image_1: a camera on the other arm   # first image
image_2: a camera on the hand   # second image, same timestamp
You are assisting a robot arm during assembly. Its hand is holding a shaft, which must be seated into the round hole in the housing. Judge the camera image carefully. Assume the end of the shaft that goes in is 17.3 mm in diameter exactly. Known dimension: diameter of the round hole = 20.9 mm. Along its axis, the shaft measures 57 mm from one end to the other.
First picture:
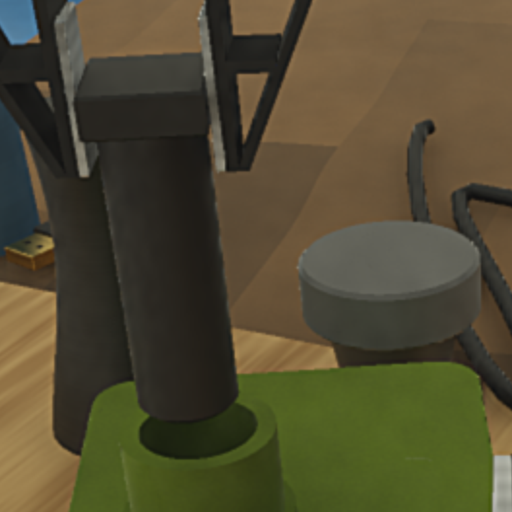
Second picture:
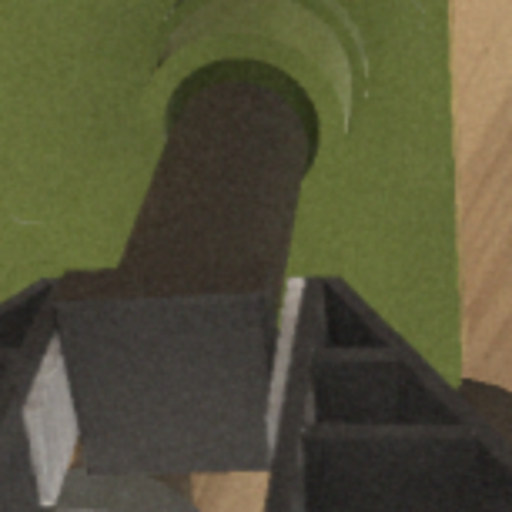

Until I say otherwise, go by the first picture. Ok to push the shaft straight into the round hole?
Yes. It's lined up and straight, so push it straight in.
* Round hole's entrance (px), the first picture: (198, 428)
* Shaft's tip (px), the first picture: (189, 401)
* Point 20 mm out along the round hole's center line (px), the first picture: (183, 325)
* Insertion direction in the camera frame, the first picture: [0.03, 0.83, 0.56]
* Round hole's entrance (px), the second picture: (240, 132)
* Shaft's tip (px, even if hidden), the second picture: (239, 141)
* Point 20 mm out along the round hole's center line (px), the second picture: (221, 198)
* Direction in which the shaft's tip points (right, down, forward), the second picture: [0.00, -0.52, 0.85]
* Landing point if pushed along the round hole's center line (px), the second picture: (244, 123)
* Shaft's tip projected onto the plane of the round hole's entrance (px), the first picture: (193, 432)
